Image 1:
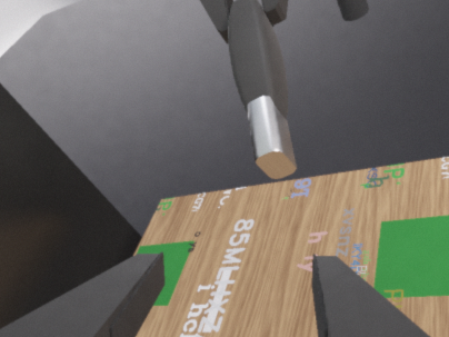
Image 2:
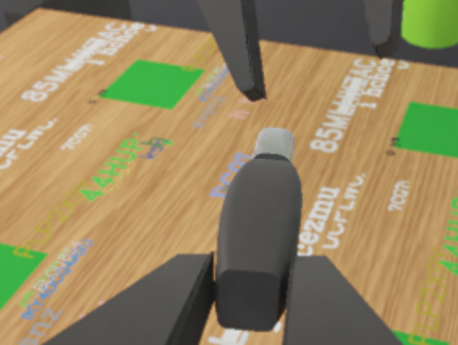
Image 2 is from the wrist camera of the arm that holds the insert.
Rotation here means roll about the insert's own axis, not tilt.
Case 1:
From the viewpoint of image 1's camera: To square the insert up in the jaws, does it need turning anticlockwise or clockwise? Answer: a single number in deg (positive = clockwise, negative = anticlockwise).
4.8
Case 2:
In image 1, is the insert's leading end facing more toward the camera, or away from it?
toward
